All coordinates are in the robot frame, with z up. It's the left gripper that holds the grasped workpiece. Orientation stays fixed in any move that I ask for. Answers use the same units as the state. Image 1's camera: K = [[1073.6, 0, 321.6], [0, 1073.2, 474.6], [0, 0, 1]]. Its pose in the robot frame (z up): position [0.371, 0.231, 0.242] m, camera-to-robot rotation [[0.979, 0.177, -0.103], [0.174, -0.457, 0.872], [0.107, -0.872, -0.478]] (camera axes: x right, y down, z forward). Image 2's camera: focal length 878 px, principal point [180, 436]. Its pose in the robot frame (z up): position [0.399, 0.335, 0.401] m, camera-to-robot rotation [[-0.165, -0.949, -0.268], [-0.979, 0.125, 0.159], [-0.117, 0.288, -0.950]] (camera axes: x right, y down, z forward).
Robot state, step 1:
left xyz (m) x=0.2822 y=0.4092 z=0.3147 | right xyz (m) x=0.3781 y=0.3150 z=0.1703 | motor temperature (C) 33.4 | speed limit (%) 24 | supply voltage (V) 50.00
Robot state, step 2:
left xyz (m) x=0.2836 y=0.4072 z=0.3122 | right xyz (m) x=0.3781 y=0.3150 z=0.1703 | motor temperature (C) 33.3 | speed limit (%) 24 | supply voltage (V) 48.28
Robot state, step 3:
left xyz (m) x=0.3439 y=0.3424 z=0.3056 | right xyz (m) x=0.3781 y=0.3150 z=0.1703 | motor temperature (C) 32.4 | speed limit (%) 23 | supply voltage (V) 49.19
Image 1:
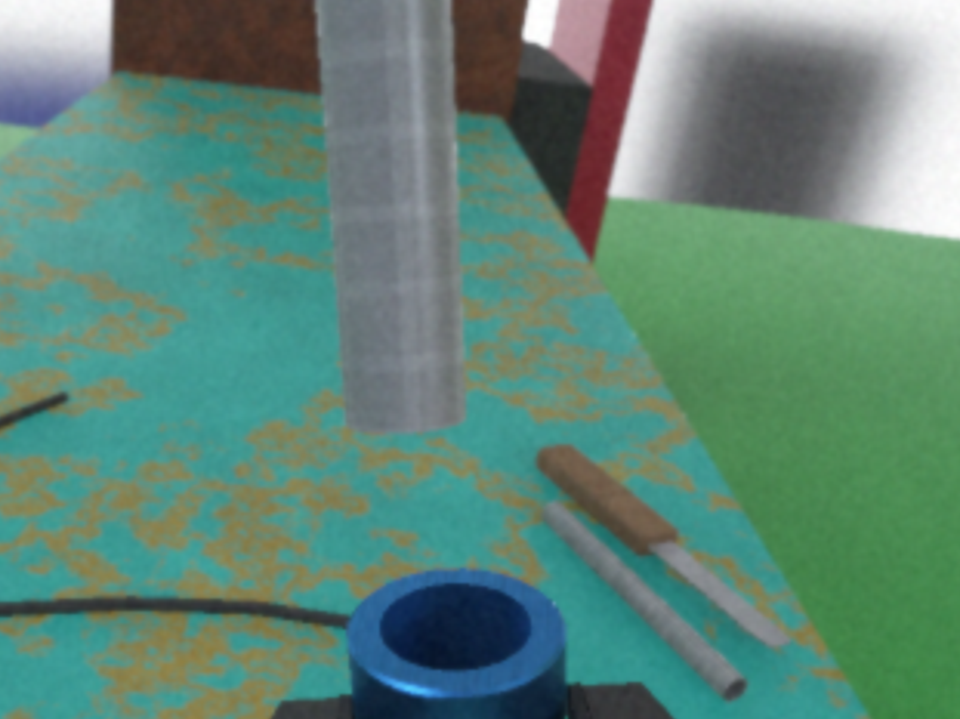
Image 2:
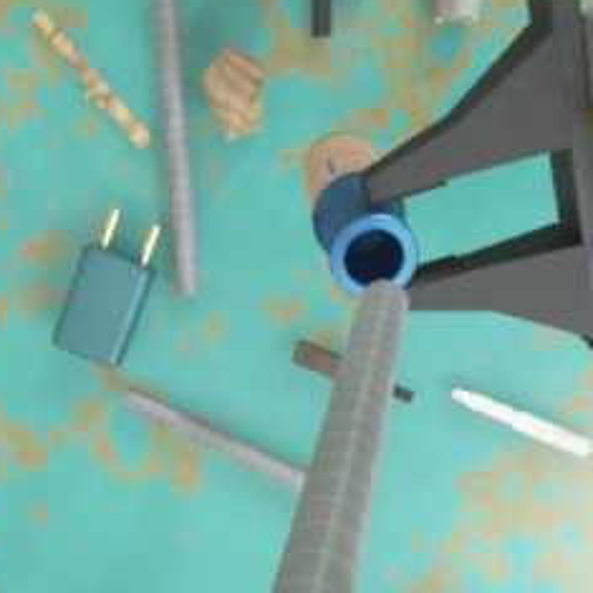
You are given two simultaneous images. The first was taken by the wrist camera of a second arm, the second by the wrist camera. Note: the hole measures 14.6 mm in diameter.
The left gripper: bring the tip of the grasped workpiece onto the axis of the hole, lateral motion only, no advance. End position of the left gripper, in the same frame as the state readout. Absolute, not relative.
x=0.3475 y=0.3419 z=0.3063
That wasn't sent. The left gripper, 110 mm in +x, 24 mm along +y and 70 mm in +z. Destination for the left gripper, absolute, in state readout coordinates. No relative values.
x=0.4539 y=0.3664 z=0.3756
